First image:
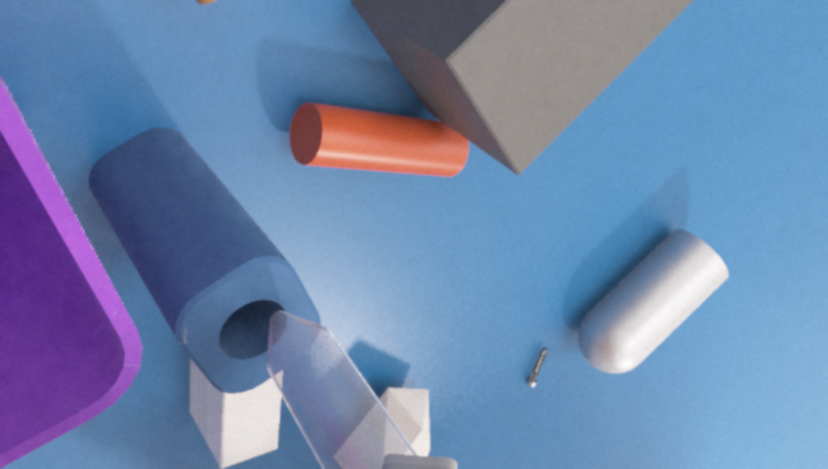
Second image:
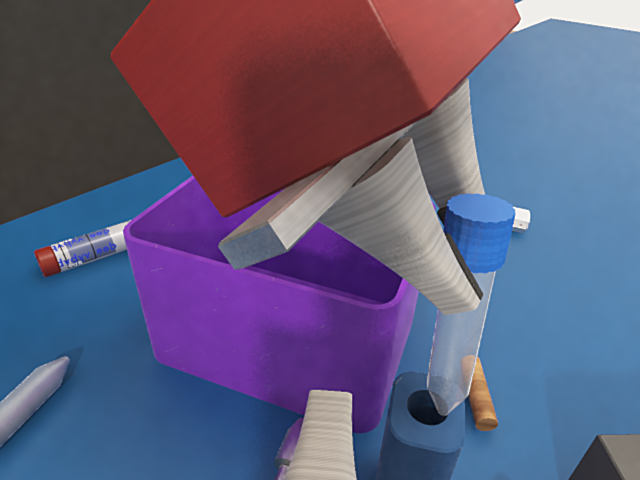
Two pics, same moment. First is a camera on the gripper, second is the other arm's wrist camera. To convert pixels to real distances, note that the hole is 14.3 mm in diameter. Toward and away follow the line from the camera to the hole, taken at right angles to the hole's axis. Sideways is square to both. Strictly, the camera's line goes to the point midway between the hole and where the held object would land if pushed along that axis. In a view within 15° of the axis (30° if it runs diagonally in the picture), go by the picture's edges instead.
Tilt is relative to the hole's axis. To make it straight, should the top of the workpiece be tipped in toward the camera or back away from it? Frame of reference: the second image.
It should be tipped 4 degrees in toward the camera.

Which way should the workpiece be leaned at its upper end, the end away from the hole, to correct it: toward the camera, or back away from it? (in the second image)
Toward the camera

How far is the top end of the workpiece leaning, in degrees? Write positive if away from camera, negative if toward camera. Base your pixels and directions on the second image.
+4°

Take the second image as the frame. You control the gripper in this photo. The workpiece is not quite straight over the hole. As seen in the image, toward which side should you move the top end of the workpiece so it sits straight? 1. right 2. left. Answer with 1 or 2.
1

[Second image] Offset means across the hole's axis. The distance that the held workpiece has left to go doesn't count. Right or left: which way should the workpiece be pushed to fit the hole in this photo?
It should be pushed to the left.
